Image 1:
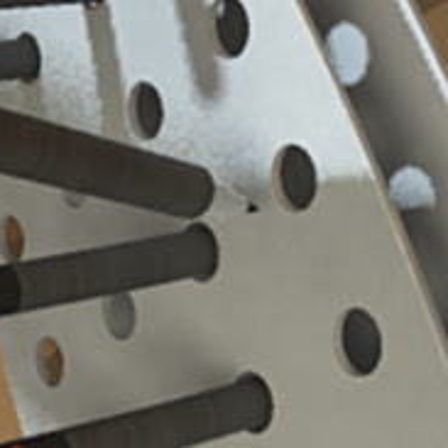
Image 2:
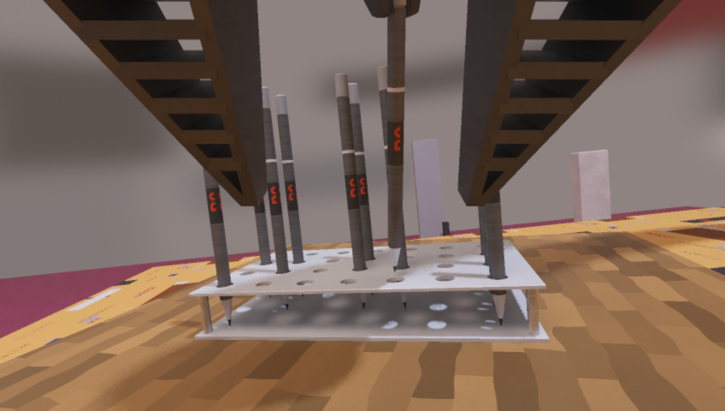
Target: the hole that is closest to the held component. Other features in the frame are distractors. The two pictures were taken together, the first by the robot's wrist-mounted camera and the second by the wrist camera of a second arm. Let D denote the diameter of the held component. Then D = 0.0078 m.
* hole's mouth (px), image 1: [293, 178]
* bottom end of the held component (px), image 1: [257, 209]
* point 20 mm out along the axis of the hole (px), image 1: [196, 196]
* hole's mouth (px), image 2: [395, 280]
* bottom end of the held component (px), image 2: [394, 271]
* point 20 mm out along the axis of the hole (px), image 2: [392, 243]
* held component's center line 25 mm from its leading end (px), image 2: [395, 232]
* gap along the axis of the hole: 2.7 mm
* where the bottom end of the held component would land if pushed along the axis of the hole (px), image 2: [395, 276]
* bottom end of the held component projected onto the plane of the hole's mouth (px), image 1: [269, 207]
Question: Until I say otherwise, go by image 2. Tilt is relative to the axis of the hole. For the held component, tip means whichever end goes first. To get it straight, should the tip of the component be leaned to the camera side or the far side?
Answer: Lean it 21° to the camera side.
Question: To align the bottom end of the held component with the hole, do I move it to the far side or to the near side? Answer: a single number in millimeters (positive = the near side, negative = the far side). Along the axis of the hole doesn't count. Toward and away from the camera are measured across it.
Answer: 7.3
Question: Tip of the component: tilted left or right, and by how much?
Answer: Left by 5°
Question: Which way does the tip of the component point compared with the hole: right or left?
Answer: Left
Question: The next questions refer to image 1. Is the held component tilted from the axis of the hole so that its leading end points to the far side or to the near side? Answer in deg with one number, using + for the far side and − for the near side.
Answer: 16
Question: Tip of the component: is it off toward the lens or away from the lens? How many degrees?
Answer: Away from the lens, 16°
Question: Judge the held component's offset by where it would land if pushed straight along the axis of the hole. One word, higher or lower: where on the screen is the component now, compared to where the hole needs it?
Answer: lower
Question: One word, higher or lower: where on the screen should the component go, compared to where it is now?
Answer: higher
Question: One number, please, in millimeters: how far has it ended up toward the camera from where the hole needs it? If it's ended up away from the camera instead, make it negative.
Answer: -6.4 mm
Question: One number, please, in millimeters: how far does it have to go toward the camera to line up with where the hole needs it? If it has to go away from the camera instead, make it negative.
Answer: +6.4 mm
